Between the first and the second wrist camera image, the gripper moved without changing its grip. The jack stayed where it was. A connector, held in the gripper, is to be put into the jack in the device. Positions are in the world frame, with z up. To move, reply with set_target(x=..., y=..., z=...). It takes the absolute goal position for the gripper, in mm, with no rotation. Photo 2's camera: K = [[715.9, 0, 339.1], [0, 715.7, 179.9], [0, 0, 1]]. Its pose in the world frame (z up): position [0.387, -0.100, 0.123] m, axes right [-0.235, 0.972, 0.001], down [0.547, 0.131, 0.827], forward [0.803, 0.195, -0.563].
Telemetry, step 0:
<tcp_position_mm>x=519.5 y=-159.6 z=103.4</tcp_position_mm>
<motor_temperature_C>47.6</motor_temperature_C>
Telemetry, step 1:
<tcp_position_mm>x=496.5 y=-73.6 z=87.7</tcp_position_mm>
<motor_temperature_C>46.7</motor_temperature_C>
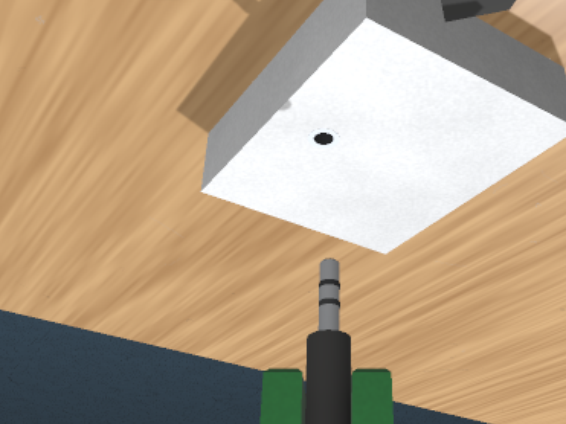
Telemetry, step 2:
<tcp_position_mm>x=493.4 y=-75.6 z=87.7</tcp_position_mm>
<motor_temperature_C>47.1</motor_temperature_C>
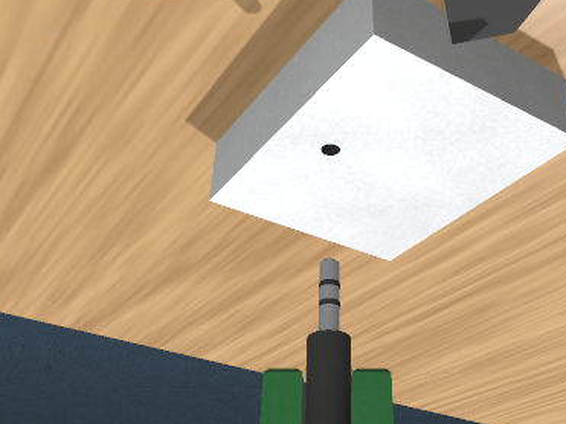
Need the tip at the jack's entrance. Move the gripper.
set_target(x=493.4, y=-75.6, z=63.6)
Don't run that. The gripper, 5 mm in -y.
set_target(x=493.4, y=-80.6, z=87.7)
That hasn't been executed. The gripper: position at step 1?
x=496.5 y=-73.6 z=87.7
